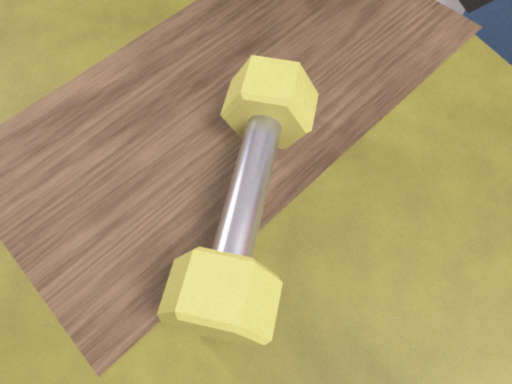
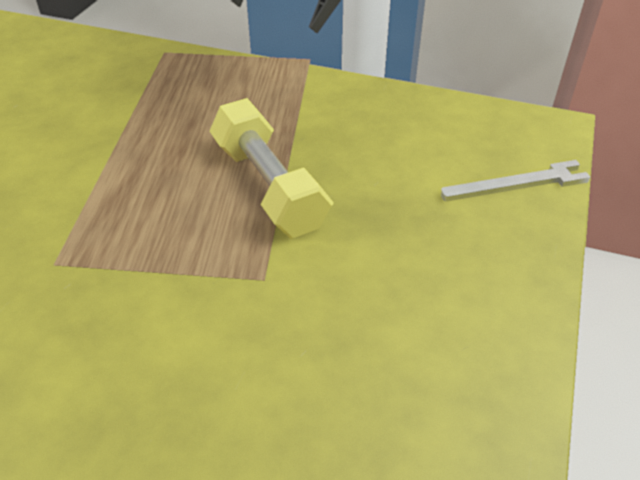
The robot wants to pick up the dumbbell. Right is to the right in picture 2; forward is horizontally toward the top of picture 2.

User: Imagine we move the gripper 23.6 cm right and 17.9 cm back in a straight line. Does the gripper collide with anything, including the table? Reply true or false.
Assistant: false
